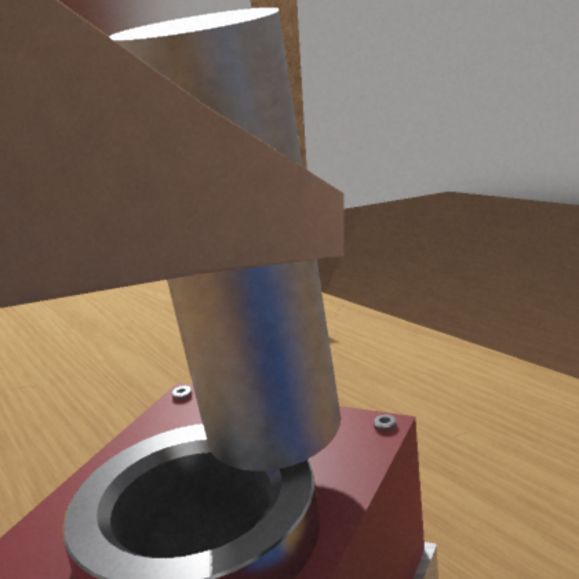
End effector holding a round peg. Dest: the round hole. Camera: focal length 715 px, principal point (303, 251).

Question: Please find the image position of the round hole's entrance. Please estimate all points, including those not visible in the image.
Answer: (190, 491)
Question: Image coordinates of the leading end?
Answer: (273, 424)
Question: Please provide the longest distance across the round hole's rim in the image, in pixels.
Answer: 167
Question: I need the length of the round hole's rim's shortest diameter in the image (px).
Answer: 98
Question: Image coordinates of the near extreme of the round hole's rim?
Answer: (193, 546)
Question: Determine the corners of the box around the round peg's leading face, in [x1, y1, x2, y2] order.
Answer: [207, 385, 340, 470]
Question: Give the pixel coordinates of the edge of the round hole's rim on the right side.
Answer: (269, 474)
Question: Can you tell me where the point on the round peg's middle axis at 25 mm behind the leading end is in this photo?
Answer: (252, 317)
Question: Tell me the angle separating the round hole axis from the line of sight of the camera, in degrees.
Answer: 55
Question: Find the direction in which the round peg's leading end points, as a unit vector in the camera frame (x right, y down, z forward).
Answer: [0.15, 0.91, 0.39]
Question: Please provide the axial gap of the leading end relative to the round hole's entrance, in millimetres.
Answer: 2.4
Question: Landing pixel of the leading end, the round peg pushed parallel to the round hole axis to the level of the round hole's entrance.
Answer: (275, 434)
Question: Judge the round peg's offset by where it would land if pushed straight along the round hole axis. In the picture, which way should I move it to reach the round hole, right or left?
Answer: left
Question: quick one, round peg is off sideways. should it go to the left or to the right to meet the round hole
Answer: to the left
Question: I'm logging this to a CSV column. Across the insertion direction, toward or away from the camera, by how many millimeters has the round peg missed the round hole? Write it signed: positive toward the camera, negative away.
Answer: -12.9
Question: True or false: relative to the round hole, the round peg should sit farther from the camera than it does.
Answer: False
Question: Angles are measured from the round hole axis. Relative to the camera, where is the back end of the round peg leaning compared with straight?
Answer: Toward the camera
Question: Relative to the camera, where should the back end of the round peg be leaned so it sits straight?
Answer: Away from the camera
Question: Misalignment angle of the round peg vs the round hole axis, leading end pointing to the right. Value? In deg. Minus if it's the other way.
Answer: 3
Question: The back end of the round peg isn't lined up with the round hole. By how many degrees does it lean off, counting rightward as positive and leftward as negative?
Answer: -3°
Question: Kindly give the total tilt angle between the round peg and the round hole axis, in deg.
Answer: 5
